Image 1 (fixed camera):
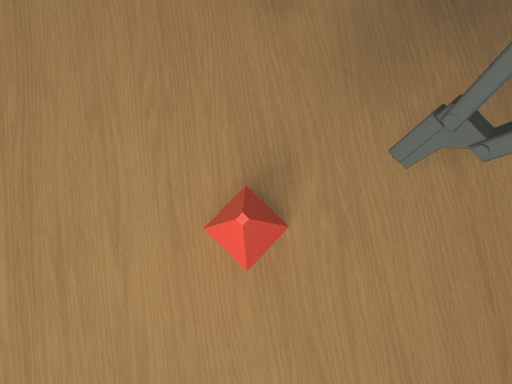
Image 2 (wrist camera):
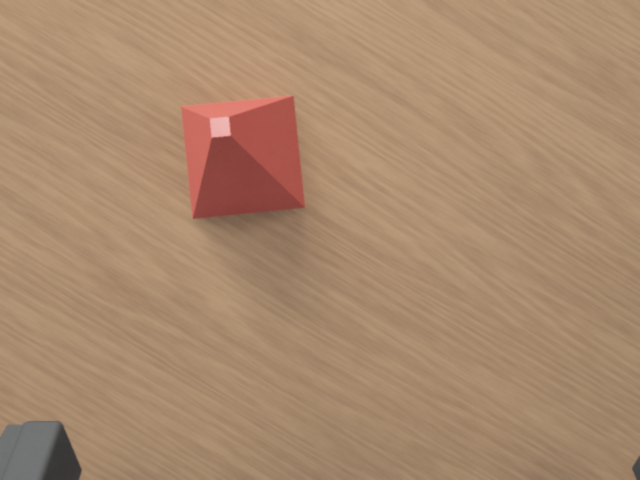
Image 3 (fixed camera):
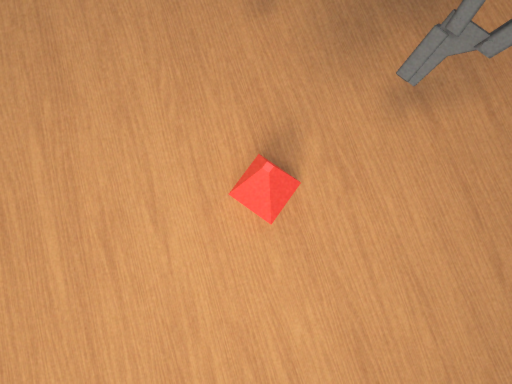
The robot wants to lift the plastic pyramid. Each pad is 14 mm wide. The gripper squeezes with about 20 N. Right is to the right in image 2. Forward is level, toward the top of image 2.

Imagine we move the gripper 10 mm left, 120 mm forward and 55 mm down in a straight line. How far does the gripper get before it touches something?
All the way
